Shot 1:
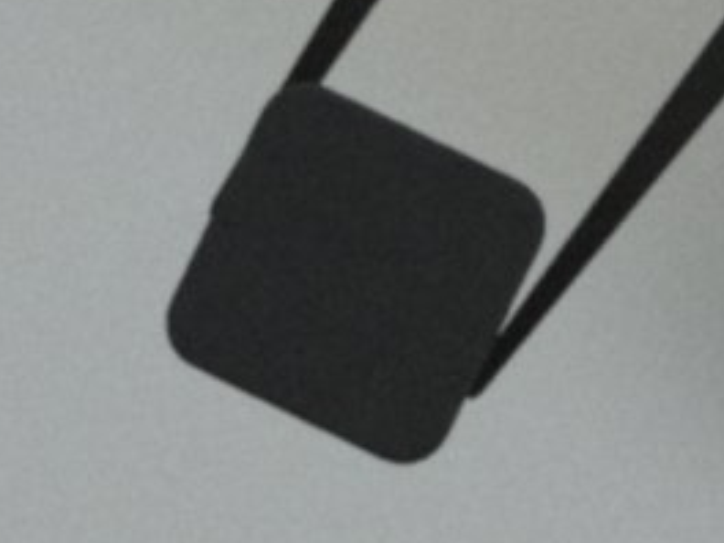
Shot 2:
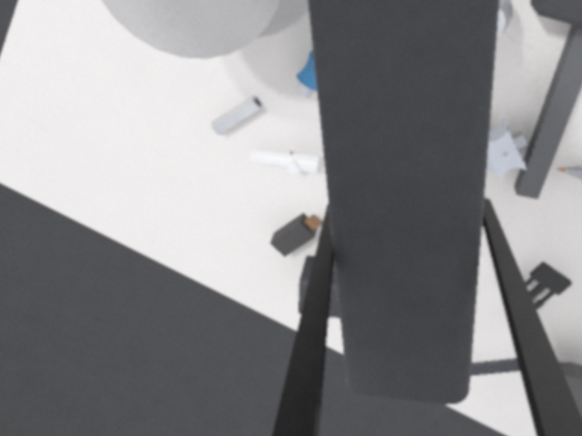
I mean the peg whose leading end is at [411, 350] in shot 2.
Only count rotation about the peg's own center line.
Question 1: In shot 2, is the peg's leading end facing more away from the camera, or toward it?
Away
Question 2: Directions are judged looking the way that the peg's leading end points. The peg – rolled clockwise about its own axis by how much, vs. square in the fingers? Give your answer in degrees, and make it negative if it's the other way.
9
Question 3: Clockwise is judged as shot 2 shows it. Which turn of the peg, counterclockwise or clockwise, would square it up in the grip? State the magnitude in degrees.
Counterclockwise, 9°
